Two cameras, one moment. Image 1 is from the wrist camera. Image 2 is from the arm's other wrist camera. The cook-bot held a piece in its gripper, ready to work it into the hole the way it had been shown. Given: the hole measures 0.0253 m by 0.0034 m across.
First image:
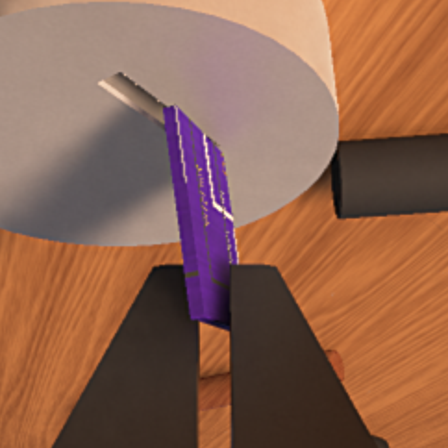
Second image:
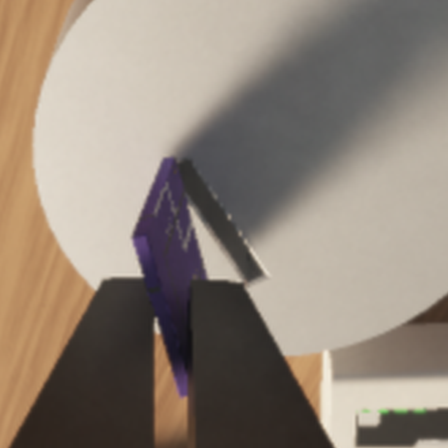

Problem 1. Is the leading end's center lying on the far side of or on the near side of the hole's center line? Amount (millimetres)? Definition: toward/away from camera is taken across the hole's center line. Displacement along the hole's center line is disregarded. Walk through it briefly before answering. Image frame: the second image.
The second image: leading end at (188, 228), hole at (219, 225)
The first image: leading end at (195, 131), hole at (163, 116)
Let g be the gap along the axis, d the offset away from the second image's camera, and s the offset to the right in the second image
s ≈ -5.0 mm
In the second image it looks 0.5 mm out along the axis: 0.54 g + 0.84 d + 0.02 s = 0.5
In the first image it looks 2.5 mm out along the axis: 0.83 g - 0.55 d + 0.04 s = 2.5
Solving: g = 2.6 mm, d = -1.0 mm
=> near side, 1.0 mm
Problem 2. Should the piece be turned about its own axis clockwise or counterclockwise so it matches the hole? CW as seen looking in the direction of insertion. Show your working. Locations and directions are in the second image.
Across its leading end, its midline runs from (181, 229) to (194, 227)
Matched to the hole, that would run from (182, 231) to (193, 225)
So it's rolled about 16° clockwise
=> counterclockwise
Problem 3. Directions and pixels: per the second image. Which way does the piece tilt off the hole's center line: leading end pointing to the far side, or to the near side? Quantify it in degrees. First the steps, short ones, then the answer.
Leading end at (188, 228)
30 mm back along its center line: (165, 313)
If it were straight, that would be at (181, 350)
The difference has a component of 33.6 px to the near side
At about 5.83 px/mm, that's 33.6 / 5.83 = 5.8 mm
Its rear end leans asin(5.8 / 30) = 11° that way, so its leading end points to the far side
=> far side, 11°
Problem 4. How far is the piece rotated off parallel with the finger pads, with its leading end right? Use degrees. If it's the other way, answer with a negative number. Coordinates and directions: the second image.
8
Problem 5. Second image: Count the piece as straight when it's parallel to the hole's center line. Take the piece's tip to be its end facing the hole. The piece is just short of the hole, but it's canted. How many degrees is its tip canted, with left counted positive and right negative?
-4°
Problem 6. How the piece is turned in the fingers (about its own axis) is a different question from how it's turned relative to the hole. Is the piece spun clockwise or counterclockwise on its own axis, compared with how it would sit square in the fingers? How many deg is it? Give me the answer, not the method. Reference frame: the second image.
counterclockwise, 18°
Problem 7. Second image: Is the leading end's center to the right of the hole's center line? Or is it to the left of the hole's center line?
left
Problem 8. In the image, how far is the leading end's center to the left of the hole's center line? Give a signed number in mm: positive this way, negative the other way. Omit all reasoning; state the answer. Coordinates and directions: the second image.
5.0
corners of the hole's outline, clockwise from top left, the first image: (102, 83), (120, 74), (216, 145), (199, 152)
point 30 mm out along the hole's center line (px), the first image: (169, 289)
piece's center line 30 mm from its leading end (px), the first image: (220, 314)
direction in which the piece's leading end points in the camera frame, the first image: [-0.13, -0.98, 0.15]
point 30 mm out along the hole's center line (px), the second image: (218, 344)
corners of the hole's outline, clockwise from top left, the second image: (169, 169), (188, 160), (266, 276), (248, 284)
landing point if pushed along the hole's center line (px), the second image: (188, 219)
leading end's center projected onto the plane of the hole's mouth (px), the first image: (194, 117)
